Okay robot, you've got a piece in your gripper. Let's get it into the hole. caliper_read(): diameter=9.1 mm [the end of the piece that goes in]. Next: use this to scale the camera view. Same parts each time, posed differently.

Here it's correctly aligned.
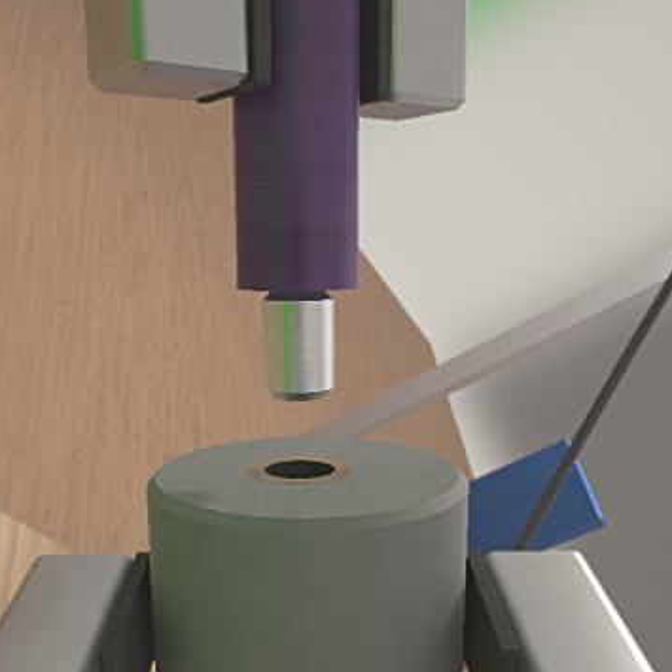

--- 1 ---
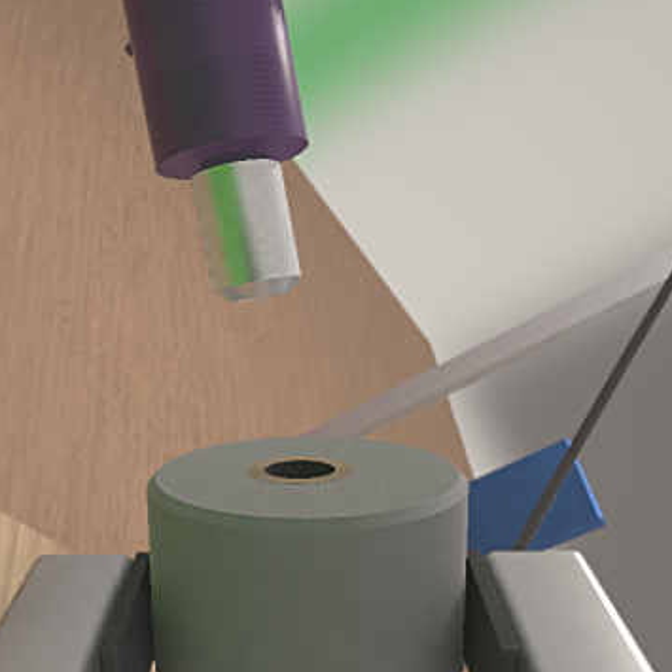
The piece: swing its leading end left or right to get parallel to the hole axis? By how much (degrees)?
left, 10°
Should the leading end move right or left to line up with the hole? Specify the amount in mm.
right, 4.3 mm
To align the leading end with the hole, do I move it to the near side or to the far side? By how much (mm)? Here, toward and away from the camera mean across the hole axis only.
far side, 21.9 mm
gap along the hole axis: 23.9 mm

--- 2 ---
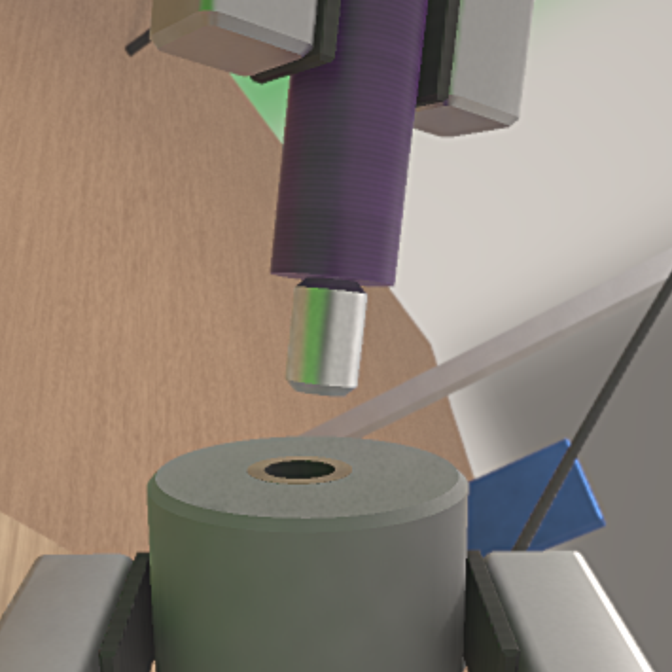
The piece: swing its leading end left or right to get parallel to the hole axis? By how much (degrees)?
right, 7°
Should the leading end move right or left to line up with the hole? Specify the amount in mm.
left, 2.6 mm
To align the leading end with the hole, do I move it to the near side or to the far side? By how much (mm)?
far side, 4.5 mm
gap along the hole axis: 11.0 mm

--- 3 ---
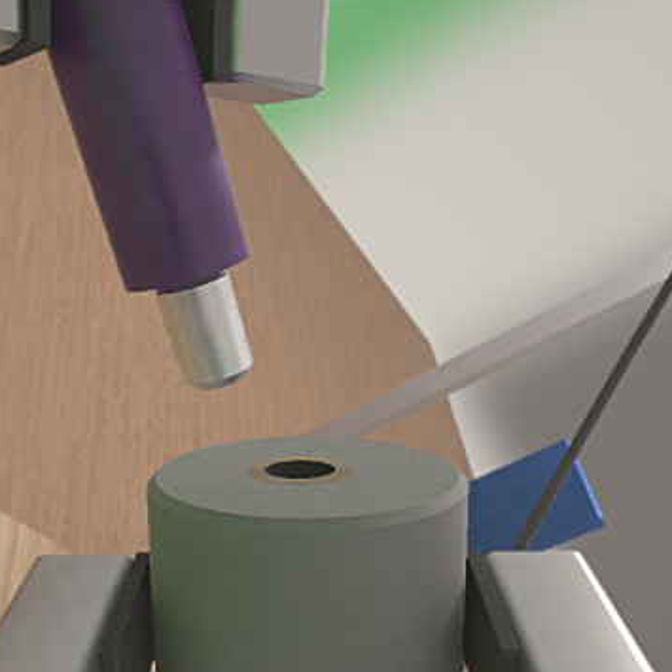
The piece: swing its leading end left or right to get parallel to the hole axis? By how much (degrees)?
left, 14°
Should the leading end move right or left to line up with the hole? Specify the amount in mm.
right, 9.9 mm
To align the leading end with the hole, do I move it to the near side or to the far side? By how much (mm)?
far side, 3.7 mm
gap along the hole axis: 12.7 mm

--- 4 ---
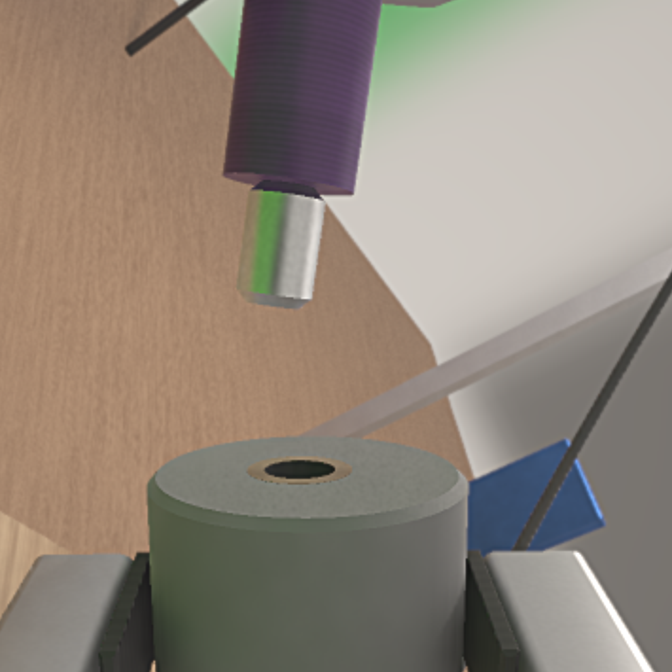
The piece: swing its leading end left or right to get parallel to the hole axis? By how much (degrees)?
right, 9°
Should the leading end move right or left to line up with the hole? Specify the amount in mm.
right, 3.2 mm
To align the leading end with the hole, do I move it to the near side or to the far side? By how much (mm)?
far side, 7.2 mm
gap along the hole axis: 22.1 mm
